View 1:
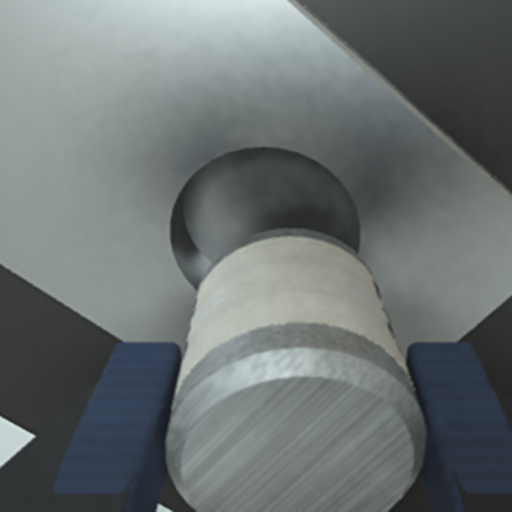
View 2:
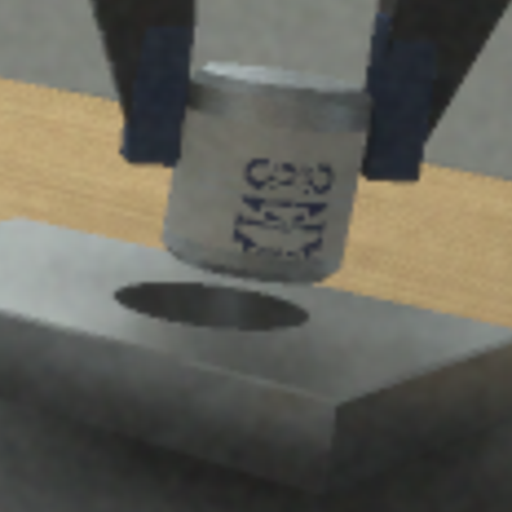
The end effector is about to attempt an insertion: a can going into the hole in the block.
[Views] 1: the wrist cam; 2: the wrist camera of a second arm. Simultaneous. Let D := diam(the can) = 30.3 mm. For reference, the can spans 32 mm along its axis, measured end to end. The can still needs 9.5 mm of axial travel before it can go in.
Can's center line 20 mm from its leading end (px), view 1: (293, 389)
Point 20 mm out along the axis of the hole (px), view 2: (224, 194)
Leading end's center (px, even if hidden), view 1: (287, 304)
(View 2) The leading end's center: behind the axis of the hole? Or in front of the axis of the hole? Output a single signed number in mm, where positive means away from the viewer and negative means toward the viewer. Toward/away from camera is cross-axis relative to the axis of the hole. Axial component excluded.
-6.6
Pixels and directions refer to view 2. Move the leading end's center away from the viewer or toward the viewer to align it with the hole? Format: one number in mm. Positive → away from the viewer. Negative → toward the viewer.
6.6
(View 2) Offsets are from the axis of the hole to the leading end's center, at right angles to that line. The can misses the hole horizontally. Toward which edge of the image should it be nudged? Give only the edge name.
left
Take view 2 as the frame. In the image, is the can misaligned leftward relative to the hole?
No
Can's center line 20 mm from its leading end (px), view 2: (268, 150)
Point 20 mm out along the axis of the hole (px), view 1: (258, 301)
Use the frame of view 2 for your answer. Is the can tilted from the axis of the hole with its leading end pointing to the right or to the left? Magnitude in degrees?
3 degrees left
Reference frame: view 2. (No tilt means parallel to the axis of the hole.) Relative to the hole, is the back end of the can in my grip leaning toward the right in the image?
Yes
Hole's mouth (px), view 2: (210, 305)
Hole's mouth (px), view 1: (265, 238)
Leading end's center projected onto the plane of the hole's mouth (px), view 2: (241, 317)
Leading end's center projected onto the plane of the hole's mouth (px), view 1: (288, 274)
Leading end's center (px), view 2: (248, 264)
